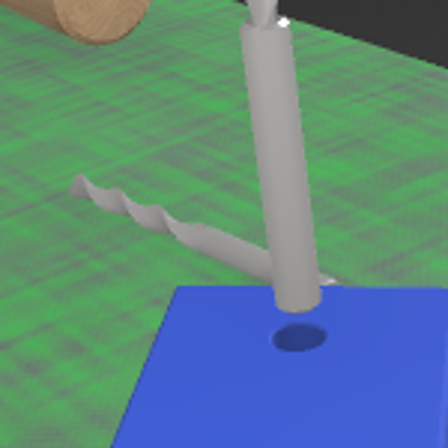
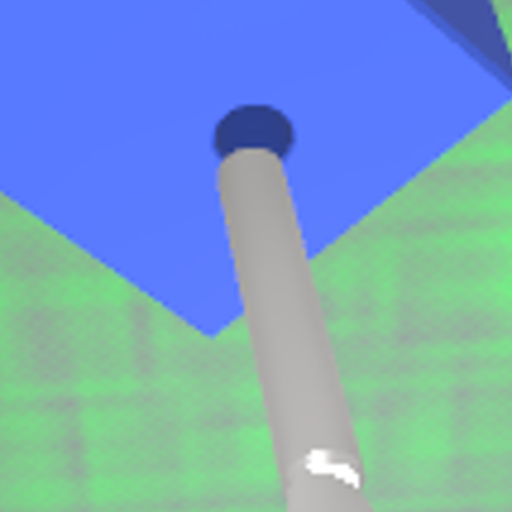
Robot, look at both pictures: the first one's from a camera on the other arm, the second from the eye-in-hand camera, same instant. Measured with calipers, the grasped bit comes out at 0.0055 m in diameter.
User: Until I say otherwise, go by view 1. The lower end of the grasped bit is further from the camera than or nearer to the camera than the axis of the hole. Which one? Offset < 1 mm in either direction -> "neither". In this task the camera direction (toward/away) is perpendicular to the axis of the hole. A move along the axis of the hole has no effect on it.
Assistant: neither

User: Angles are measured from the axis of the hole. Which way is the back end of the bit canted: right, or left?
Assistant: It's canted left.

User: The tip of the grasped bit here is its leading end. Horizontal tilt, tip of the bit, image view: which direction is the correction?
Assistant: Left

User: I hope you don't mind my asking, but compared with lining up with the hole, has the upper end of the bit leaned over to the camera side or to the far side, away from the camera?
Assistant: Far side
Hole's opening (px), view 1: [298, 336]
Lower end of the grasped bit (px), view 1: [299, 305]
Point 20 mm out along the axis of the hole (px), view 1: [287, 188]
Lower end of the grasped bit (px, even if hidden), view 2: [249, 171]
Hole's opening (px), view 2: [253, 138]
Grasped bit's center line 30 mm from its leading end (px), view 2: [310, 426]
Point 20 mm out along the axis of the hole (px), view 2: [273, 292]
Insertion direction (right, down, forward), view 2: [0.00, -0.59, 0.81]
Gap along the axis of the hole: 5 mm
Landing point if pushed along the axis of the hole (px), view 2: [245, 139]
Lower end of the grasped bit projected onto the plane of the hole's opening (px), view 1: [301, 338]
